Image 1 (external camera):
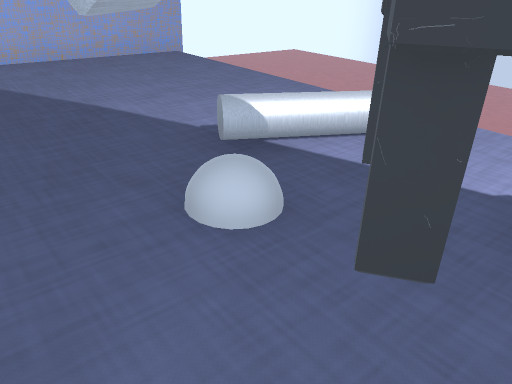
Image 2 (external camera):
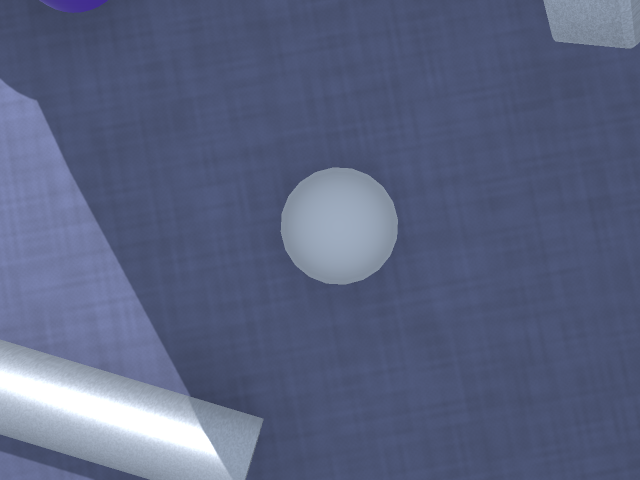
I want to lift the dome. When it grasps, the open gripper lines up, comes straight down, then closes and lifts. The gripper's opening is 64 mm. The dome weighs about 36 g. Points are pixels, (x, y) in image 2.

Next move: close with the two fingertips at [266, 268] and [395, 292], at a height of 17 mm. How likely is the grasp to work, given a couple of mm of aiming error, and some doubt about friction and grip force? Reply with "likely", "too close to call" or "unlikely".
unlikely
